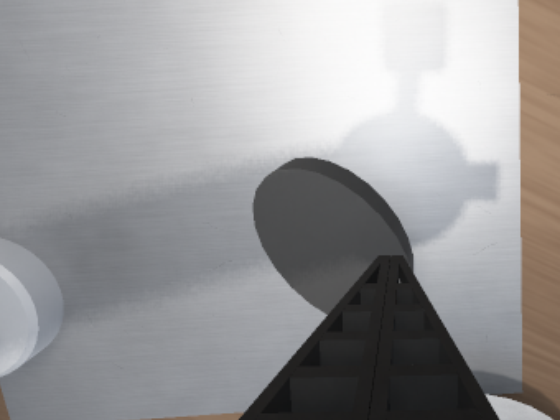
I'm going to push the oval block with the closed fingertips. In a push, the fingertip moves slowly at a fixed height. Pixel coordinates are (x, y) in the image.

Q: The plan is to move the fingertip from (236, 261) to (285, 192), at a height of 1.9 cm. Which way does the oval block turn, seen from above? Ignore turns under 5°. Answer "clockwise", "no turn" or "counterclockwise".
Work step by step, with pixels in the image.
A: In the image, it goes mostly up.
The center of mass is at (340, 241). Projected to the push's height, it's at (338, 245).
The push's line passes left of the center of mass.
Pushing up, left of the center of mass, turns it clockwise.
Answer: clockwise
